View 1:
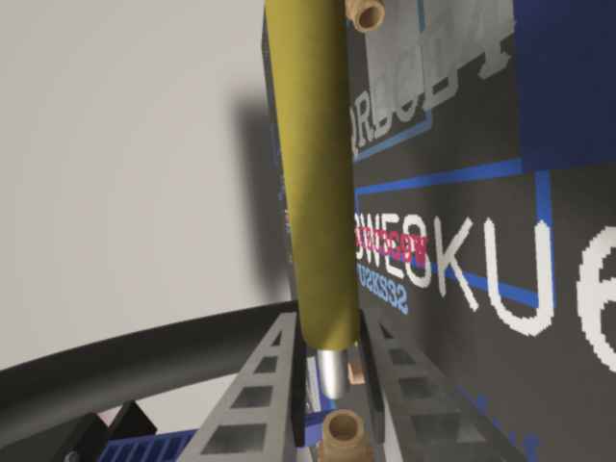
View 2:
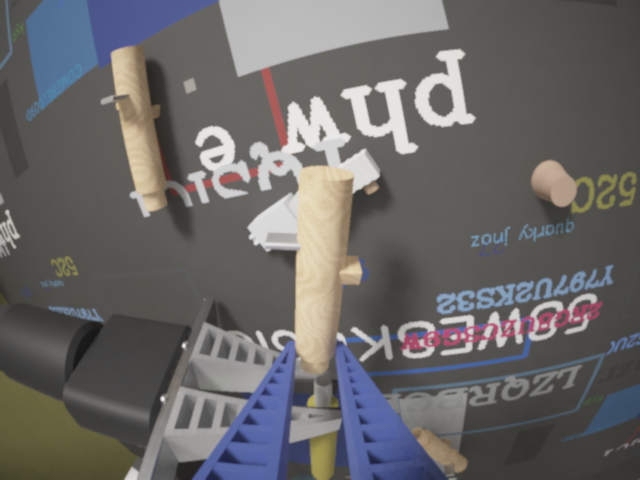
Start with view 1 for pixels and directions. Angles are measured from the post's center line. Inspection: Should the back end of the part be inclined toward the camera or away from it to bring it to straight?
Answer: The back end should be inclined 3° toward the camera.
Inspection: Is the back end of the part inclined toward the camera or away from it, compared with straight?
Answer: The back end is inclined 3° away from the camera.
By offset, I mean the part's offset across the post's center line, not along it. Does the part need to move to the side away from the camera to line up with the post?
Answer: Yes
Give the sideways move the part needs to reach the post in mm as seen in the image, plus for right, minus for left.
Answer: -1.4 mm
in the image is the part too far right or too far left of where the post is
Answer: too far right
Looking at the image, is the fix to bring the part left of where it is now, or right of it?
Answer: The fix is to bring it left.
